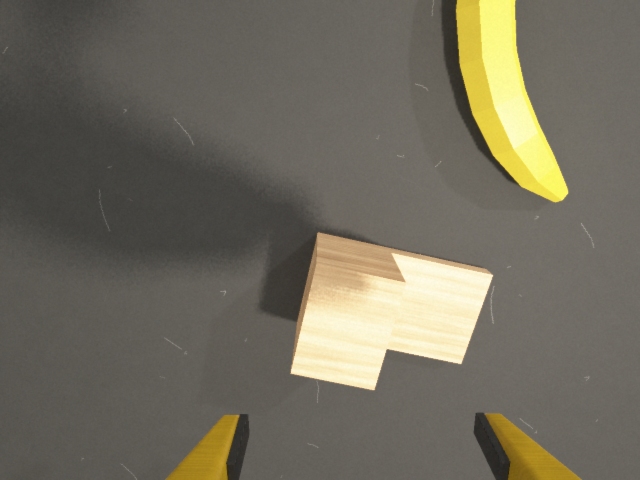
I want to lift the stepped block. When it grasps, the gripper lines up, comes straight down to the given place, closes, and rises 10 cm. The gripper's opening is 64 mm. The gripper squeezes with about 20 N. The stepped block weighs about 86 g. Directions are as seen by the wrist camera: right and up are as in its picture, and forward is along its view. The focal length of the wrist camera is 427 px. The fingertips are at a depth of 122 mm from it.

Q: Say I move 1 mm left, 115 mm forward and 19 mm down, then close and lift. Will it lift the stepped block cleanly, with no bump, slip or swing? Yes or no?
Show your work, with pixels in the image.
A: Open fingertips: [281, 368] and [396, 367]
Their height above the table: 17 mm
Way in: clear.
Between the pads: nothing. They close 7 mm to the side of it.
Answer: No
